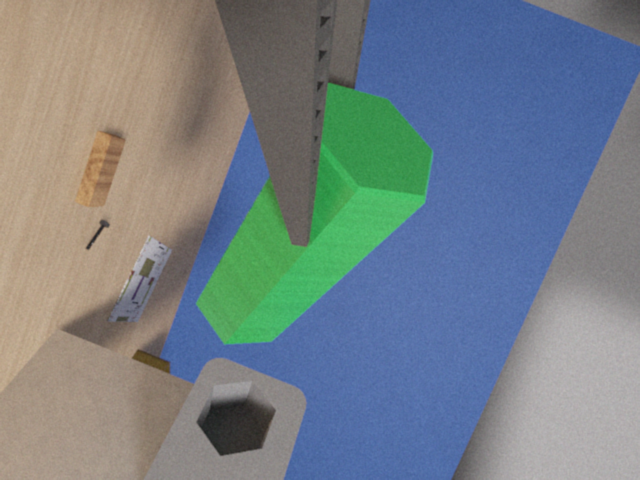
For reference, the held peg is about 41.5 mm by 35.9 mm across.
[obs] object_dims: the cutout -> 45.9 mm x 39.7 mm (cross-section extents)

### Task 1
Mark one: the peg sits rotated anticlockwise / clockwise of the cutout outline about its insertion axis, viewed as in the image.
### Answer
anticlockwise
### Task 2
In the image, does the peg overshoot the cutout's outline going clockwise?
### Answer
No.
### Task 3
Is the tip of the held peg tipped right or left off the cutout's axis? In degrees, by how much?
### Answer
13 deg left
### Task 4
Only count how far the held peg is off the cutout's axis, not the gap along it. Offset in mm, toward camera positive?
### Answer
-12.3 mm
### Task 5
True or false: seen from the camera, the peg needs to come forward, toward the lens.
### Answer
True
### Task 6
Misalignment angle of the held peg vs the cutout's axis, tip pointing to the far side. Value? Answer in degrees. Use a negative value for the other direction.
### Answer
7
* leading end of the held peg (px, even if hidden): (242, 304)
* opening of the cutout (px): (237, 416)
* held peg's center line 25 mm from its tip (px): (262, 279)
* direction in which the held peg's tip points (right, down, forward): [-0.44, 0.50, 0.74]
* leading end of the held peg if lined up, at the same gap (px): (263, 334)
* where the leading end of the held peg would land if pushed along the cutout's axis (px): (222, 390)
